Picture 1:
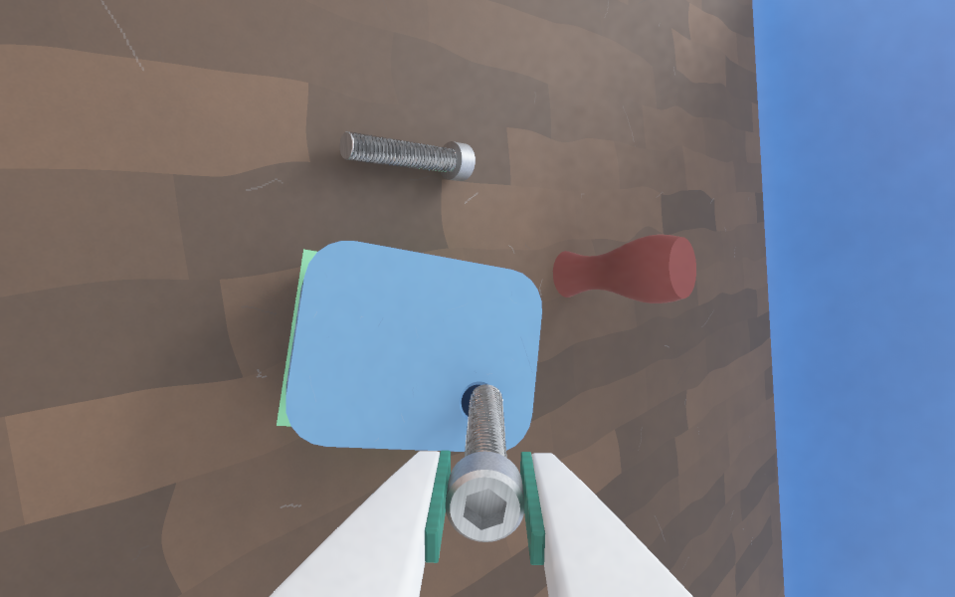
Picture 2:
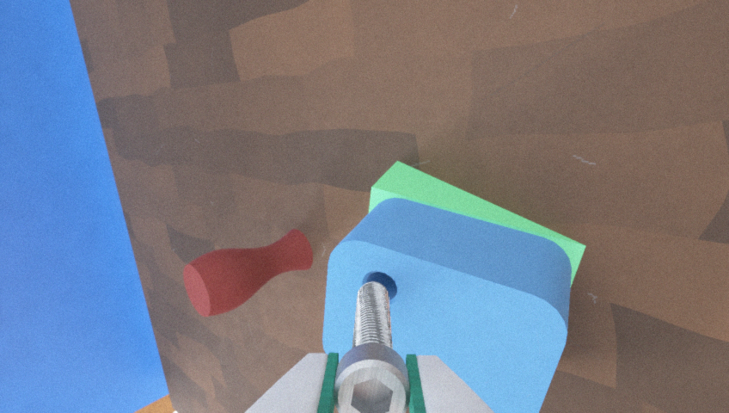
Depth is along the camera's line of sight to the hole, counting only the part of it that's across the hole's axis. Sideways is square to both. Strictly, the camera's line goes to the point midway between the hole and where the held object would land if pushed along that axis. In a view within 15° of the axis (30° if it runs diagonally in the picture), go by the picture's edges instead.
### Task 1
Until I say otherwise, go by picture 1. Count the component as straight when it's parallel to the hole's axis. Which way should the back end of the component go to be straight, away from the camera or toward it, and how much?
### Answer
Away from the camera, 16 degrees.
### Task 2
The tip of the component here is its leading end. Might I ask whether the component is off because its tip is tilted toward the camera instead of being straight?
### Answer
No
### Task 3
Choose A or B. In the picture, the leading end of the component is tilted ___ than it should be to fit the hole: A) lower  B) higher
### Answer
B
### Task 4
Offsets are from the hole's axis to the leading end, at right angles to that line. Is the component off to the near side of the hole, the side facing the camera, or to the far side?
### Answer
far
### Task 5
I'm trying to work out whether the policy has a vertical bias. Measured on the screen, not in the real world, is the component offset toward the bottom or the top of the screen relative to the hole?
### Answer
Top
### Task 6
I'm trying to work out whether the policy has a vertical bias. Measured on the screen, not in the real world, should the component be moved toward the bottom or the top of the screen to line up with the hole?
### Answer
Bottom
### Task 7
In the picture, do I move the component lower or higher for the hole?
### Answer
Move it lower in the picture.
